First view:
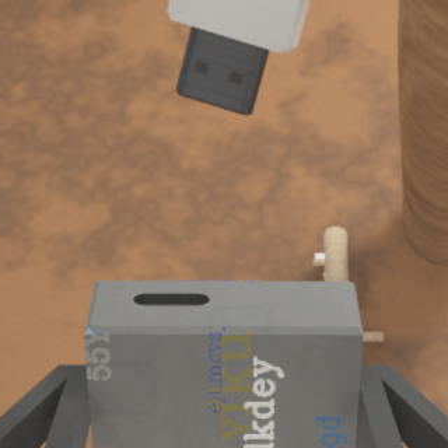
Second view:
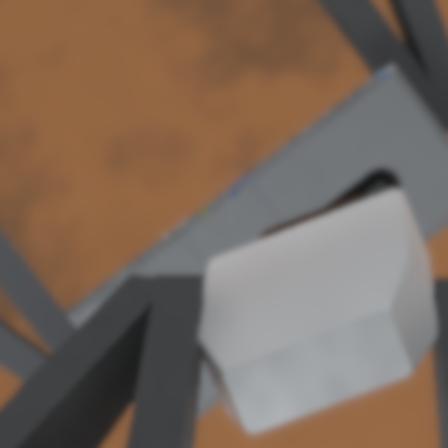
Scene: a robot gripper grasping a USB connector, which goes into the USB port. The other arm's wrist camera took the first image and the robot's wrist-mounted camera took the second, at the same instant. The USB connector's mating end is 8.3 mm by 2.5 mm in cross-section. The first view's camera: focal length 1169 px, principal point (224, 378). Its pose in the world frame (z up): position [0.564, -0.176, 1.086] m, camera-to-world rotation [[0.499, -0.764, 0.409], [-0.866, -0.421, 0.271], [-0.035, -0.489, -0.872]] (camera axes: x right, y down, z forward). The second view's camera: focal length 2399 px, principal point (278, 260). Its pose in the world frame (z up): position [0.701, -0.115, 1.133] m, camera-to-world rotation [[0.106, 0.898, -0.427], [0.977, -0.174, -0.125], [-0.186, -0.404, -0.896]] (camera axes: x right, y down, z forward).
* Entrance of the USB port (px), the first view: (171, 299)
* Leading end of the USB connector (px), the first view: (213, 104)
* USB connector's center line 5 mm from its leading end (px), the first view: (226, 55)
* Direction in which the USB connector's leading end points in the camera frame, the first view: [-0.26, 0.89, 0.37]
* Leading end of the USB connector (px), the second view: (318, 228)
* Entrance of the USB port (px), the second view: (350, 211)
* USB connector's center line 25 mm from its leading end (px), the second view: (317, 353)
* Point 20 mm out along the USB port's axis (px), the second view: (387, 202)
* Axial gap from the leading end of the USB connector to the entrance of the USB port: 23 mm
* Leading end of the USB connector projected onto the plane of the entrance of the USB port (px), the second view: (285, 235)
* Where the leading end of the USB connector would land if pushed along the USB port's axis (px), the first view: (214, 306)

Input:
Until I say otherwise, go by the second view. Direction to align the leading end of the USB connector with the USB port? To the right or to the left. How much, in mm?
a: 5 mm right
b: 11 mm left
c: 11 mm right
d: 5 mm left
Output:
a

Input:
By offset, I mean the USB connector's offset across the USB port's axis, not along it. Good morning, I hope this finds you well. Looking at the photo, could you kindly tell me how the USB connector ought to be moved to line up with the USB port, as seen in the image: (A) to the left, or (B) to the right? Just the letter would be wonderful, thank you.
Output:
B

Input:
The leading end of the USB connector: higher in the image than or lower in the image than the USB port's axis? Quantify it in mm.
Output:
Lower, 2 mm

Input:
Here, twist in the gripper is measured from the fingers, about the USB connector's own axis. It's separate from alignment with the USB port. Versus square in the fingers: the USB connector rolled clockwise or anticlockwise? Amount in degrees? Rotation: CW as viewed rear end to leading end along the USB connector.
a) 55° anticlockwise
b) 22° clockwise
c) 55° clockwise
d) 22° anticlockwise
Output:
d

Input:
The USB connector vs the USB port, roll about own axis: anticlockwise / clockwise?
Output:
Clockwise

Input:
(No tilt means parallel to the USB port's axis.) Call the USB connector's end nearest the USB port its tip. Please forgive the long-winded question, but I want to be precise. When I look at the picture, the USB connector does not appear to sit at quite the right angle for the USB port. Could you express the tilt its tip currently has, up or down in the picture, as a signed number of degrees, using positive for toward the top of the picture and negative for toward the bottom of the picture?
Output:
+17°

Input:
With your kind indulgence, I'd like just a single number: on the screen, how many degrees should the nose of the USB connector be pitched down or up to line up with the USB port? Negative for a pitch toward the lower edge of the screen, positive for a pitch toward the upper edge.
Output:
-17°

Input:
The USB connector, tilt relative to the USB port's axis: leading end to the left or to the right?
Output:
Right
